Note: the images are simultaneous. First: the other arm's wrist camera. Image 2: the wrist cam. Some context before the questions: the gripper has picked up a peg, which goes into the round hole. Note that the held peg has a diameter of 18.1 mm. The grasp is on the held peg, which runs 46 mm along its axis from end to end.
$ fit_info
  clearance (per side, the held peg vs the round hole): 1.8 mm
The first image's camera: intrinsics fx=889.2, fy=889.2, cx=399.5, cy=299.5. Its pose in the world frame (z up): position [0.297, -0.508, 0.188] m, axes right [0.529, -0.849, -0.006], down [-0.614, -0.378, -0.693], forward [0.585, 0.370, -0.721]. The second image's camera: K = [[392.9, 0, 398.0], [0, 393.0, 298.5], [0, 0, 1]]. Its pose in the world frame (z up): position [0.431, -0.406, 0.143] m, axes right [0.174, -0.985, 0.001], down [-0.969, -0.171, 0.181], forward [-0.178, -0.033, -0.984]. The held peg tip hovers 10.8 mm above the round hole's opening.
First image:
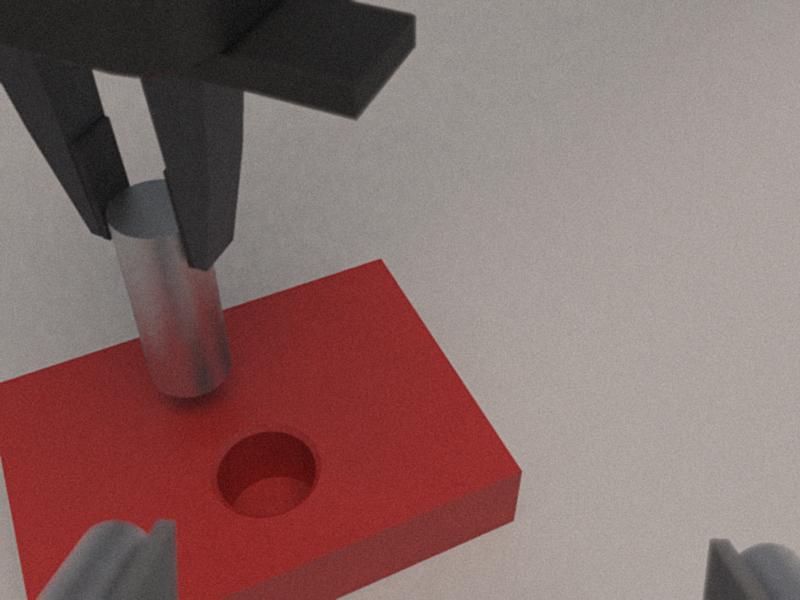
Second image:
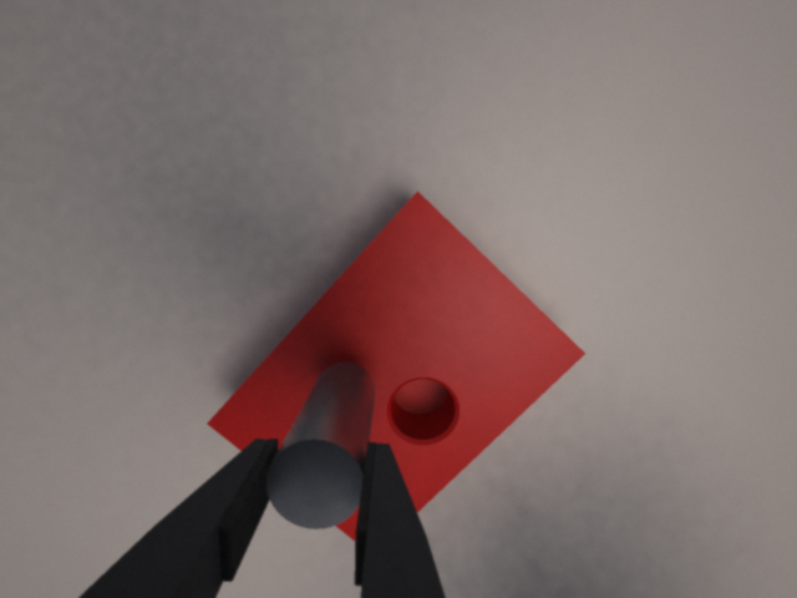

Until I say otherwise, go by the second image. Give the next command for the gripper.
Shift the peg 24.9 mm right and 10.4 mm to the far side. Then slide it straight in.
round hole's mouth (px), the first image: (266,468)
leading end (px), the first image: (190,366)
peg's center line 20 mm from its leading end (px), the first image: (176,303)
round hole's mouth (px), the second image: (423,411)
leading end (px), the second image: (345,391)
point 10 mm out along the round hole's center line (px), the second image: (425,426)
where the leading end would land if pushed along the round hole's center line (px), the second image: (349,377)
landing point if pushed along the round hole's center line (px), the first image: (199,395)

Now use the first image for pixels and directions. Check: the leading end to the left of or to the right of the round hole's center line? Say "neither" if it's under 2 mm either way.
left
